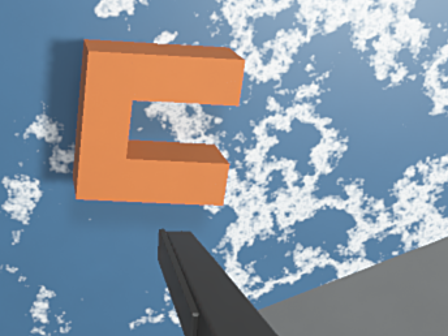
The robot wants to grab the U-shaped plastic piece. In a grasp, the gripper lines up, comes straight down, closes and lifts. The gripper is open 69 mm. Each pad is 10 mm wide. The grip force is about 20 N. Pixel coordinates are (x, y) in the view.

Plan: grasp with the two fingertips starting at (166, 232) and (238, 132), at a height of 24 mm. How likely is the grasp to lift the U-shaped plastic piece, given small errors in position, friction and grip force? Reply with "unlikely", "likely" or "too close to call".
too close to call
